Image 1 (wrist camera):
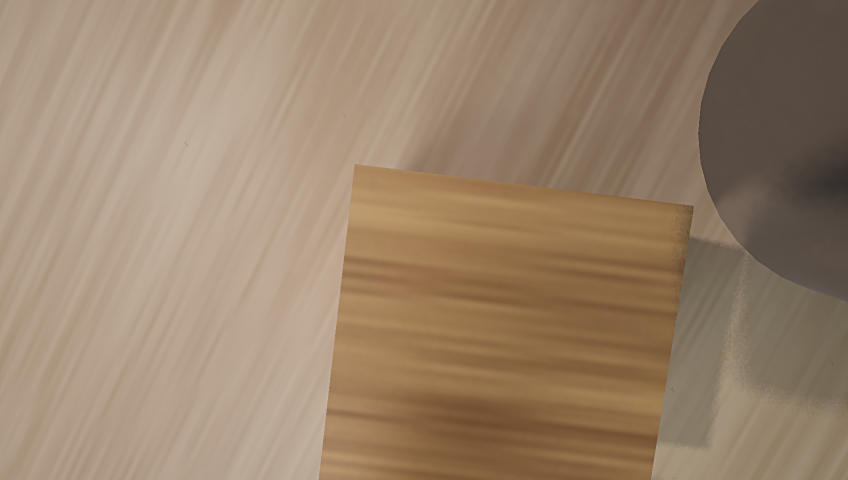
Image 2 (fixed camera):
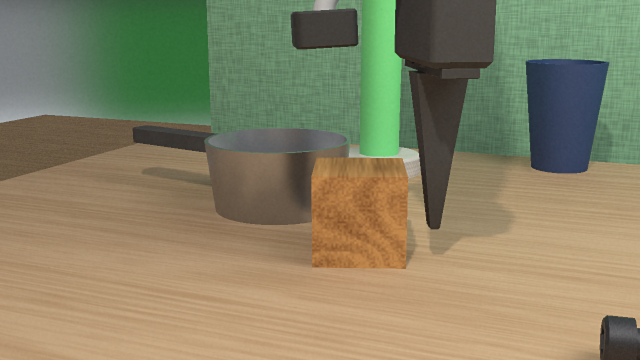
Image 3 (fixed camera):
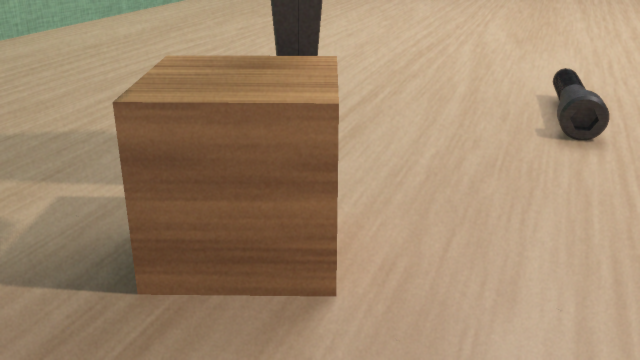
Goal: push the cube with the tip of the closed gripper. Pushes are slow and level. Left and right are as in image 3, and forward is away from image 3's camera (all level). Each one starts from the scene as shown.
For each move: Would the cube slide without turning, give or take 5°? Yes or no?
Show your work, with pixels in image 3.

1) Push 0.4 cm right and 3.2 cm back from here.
Center of mass: (244, 166)
Path: (297, 138) to (305, 166)
Looking along the push, its line passes 2.3 cm left of the center of mass.
Pushing on the left turns it clockwise.
Answer: No

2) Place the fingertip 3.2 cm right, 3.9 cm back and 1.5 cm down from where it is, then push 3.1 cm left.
Center of mass: (244, 166)
Path: (379, 211) to (296, 210)
Looking along the push, its line passes 1.2 cm right of the center of mass.
Pushing on the right turns it counterclockwise.
Answer: No

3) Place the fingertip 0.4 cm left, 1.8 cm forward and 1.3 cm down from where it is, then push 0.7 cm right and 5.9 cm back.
Center of mass: (244, 166)
Path: (289, 152) to (300, 207)
Looking along the push, its line passes 2.0 cm left of the center of mass.
Pushing on the left turns it clockwise.
Answer: No

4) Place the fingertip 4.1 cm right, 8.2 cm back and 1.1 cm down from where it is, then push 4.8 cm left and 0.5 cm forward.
Center of mass: (244, 166)
Path: (422, 260) to (269, 252)
Looking along the push, its line passes 2.6 cm left of the center of mass.
Pushing on the left turns it clockwise.
Answer: No

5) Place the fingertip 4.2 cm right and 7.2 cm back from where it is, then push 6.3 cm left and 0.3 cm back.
Center of mass: (244, 166)
Path: (422, 213) to (223, 217)
Looking along the push, its line passes 2.4 cm left of the center of mass.
Pushing on the left turns it clockwise.
Answer: No

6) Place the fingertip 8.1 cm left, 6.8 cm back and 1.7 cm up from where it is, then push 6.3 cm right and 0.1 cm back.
Center of mass: (244, 166)
Path: (29, 158) to (229, 159)
Looking along the push, its line passes 1.9 cm right of the center of mass.
Pushing on the right turns it counterclockwise.
Answer: No
